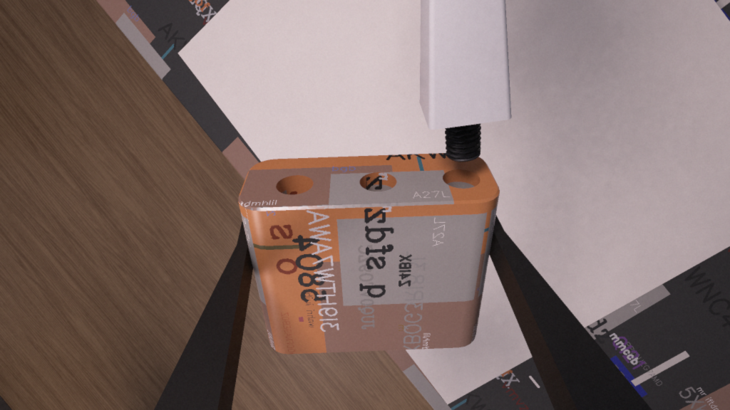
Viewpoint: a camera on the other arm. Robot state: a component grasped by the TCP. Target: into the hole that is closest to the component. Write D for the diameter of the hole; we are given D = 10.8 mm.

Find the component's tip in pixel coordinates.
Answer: (463, 154)

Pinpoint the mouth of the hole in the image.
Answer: (461, 178)

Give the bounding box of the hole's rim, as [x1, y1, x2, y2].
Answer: [442, 169, 480, 188]

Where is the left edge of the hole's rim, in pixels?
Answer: (442, 176)

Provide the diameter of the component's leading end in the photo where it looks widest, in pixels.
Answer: 34

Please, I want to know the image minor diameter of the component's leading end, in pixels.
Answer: 16

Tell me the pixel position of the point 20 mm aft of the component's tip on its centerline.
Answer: (462, 86)

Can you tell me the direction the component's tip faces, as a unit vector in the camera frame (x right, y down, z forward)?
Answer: [0.13, 0.83, 0.54]

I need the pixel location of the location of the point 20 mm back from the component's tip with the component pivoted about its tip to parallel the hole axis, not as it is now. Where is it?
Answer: (470, 86)

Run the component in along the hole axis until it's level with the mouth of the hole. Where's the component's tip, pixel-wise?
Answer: (461, 175)

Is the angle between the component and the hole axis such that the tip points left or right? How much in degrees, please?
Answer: 6° right

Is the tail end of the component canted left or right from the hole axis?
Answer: left
